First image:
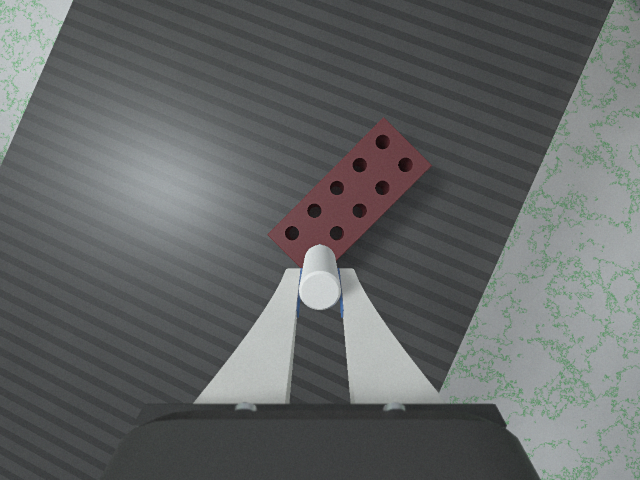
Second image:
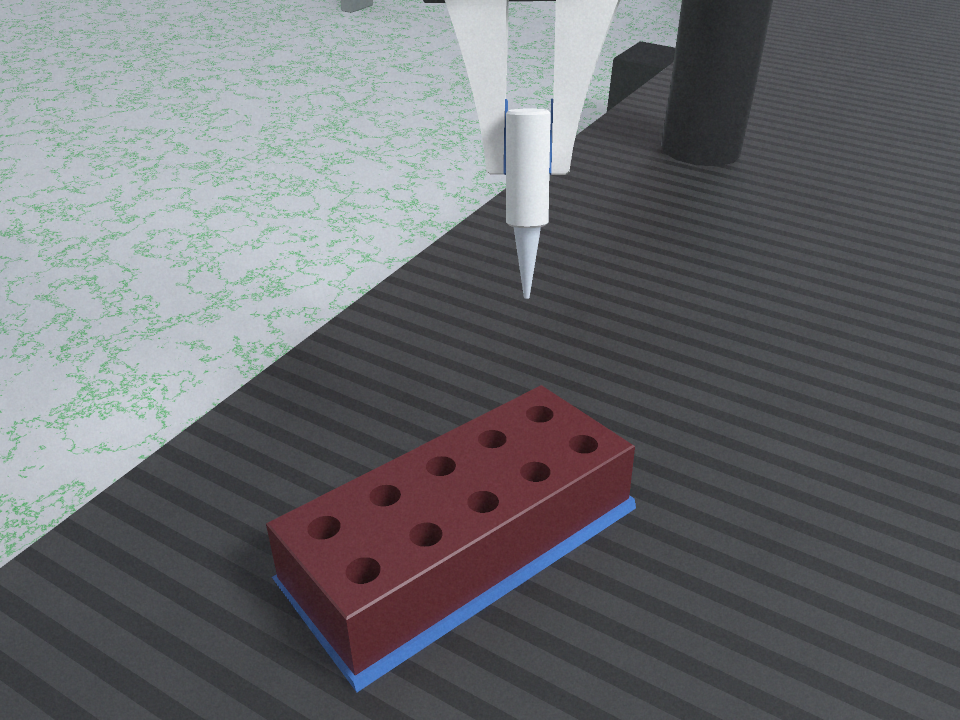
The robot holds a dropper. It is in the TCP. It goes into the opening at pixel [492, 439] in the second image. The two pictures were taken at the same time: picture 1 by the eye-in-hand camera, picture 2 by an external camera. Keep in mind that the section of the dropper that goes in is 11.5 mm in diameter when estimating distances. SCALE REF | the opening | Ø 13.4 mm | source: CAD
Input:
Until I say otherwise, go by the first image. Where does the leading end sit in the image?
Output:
(320, 245)
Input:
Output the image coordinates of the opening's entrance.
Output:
(336, 233)
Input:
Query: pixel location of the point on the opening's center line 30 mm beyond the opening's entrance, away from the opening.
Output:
(338, 233)
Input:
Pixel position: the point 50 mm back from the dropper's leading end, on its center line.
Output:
(320, 270)
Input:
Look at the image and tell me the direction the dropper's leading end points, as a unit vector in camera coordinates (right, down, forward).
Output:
[0.00, -0.23, 0.97]
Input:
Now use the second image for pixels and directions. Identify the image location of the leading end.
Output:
(526, 297)
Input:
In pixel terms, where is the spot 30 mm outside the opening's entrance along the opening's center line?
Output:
(491, 386)
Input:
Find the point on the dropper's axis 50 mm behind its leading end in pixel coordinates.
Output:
(527, 178)
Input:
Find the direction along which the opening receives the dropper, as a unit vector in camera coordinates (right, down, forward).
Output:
[0.01, 0.83, 0.55]
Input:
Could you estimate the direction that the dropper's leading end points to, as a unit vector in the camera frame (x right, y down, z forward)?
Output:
[0.01, 0.93, 0.37]
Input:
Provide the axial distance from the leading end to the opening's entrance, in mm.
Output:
71 mm
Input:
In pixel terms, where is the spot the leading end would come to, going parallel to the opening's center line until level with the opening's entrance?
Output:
(523, 429)
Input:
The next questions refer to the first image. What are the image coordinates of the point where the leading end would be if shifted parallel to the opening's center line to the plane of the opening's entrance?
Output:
(321, 242)
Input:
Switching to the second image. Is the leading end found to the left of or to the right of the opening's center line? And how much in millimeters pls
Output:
right, 15 mm
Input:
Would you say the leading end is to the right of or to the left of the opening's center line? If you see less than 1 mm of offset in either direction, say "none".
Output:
right
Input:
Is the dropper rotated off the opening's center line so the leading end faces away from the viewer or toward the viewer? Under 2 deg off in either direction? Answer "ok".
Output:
toward
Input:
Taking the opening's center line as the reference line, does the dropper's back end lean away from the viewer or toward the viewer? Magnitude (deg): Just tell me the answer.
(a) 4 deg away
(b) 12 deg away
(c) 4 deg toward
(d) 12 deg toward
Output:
b
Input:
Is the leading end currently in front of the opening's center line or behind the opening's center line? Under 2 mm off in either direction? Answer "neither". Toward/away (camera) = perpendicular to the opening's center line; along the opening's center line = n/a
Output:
behind
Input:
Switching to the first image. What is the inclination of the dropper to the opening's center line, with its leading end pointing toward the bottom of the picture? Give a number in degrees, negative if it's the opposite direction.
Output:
-12
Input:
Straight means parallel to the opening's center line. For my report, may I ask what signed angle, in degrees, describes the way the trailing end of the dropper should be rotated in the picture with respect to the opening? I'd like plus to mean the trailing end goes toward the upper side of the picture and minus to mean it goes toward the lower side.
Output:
+12°
